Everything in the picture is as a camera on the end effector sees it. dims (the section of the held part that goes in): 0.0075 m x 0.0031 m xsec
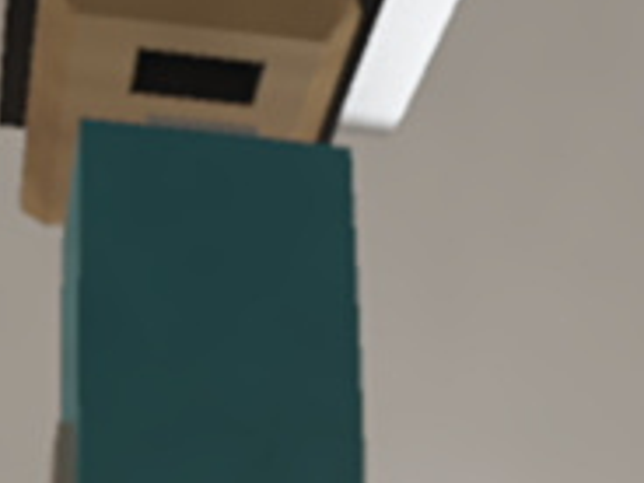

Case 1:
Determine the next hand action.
It's lined up and straight, so guide it straight in.

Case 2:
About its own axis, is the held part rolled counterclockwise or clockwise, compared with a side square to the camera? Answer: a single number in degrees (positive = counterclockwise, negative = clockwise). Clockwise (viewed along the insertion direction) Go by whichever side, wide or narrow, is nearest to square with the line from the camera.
-10
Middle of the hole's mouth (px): [196, 77]
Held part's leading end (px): [198, 135]
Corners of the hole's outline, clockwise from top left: [139, 49], [264, 63], [251, 105], [130, 92]
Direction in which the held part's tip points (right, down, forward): [-0.02, -0.84, 0.55]
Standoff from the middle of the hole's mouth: 5.4 mm
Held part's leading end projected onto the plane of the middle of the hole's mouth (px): [197, 77]
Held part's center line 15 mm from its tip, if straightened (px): [201, 323]
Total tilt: 0 degrees
